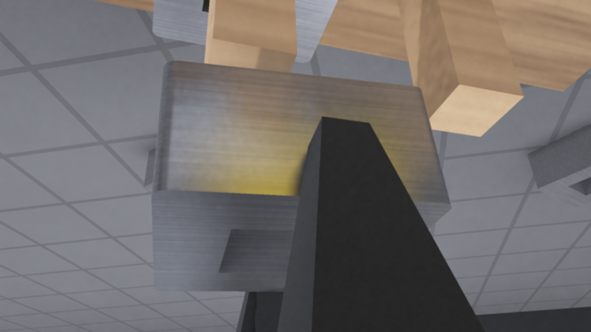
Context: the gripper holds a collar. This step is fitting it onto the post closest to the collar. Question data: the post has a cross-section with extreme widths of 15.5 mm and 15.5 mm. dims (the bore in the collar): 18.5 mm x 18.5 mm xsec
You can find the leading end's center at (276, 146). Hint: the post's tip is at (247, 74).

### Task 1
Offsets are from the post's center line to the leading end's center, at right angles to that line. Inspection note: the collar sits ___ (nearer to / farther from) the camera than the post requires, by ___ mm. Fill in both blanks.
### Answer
Farther from, 1.4 mm
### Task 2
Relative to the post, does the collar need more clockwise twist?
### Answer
Yes.
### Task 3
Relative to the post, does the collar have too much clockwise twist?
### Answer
No.
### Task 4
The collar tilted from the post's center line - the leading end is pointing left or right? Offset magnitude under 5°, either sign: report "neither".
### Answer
neither
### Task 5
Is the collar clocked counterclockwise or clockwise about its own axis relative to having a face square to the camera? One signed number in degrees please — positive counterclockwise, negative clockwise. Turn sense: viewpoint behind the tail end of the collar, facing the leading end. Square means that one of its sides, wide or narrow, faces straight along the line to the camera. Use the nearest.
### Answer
-13
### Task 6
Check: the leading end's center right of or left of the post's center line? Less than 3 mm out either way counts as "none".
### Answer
right
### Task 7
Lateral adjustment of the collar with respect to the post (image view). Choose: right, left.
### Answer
Left
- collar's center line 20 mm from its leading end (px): (282, 251)
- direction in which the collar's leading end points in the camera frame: [-0.07, -0.86, 0.51]
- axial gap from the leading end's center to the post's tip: 15.4 mm
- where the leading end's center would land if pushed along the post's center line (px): (275, 80)
